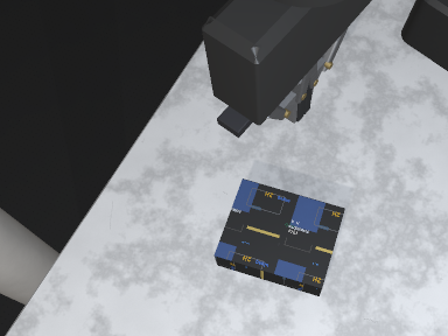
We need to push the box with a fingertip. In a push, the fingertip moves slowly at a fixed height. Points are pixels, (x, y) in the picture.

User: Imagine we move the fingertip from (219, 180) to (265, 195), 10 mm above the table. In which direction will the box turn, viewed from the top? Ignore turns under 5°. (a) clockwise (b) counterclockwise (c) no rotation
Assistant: a
